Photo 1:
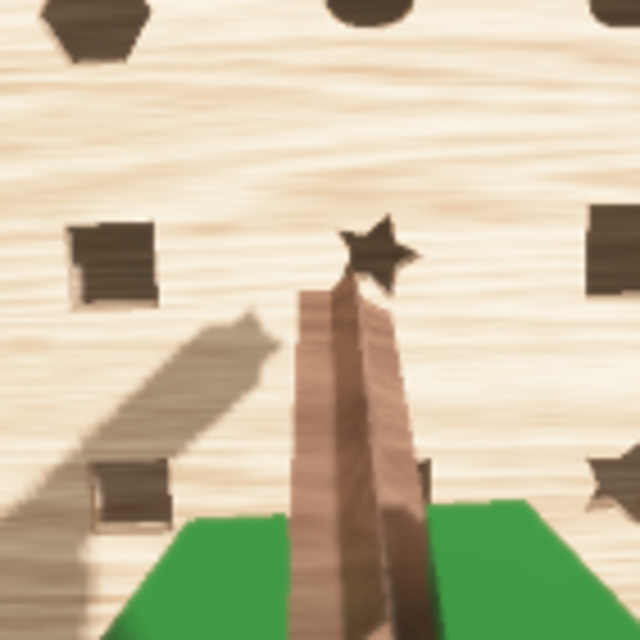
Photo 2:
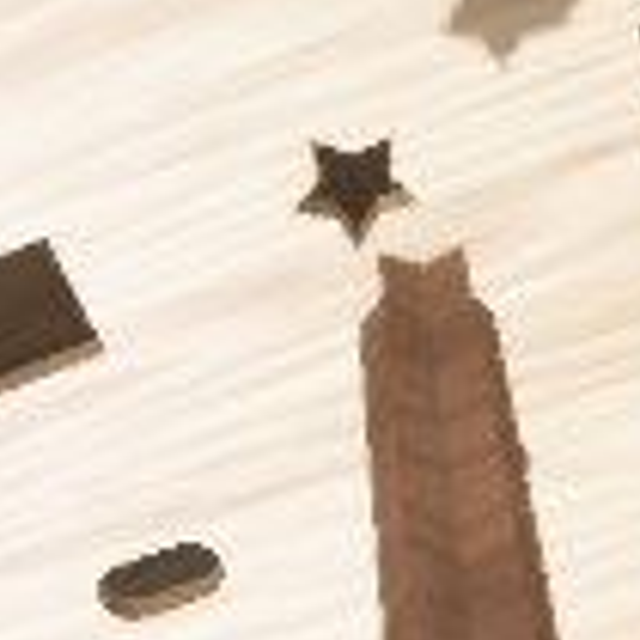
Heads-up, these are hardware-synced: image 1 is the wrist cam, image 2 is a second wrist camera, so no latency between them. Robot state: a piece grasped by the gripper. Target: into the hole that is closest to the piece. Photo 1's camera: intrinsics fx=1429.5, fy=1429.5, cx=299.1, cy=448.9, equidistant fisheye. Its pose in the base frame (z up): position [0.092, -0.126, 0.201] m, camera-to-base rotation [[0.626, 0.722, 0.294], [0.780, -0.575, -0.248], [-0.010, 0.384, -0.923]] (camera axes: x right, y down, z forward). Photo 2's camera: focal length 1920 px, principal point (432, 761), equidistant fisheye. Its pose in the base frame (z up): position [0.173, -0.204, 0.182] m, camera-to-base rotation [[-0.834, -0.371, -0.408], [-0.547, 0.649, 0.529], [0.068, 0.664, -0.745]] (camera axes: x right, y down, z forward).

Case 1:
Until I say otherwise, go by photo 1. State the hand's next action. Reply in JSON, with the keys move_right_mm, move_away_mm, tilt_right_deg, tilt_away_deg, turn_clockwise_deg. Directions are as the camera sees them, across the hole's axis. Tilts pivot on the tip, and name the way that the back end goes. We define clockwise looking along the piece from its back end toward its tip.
{"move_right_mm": 4.6, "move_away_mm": 0.4, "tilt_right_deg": 0, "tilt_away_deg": 0, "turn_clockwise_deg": 2}
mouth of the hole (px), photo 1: (375, 257)
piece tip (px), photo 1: (341, 315)
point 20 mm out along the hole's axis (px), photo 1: (382, 305)
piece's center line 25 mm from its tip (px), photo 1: (345, 397)
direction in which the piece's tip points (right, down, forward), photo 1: [0.01, -0.38, 0.92]
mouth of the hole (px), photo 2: (355, 189)
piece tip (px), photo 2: (424, 299)
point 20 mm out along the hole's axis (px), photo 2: (364, 298)
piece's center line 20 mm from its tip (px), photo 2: (444, 442)
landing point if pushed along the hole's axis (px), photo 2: (406, 171)
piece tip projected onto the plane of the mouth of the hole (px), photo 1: (337, 258)
